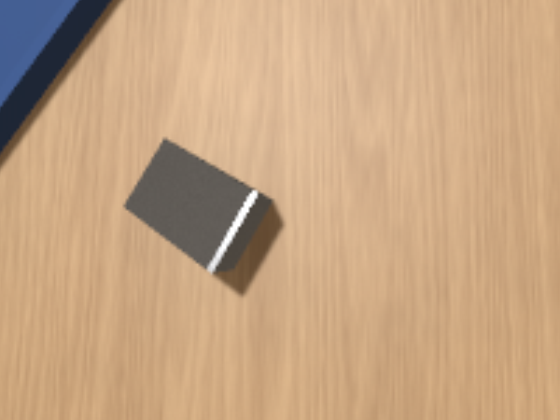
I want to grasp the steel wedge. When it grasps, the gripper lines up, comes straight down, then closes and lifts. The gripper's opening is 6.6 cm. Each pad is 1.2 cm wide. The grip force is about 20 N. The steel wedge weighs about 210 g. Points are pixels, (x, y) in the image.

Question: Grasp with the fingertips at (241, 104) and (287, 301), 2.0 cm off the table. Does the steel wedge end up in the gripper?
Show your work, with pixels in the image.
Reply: Way in: clear.
The fingers overlap it by 2.1 cm from their tips.
They meet a corner or a slope.
That's too steep for friction to hold.
Answer: No.
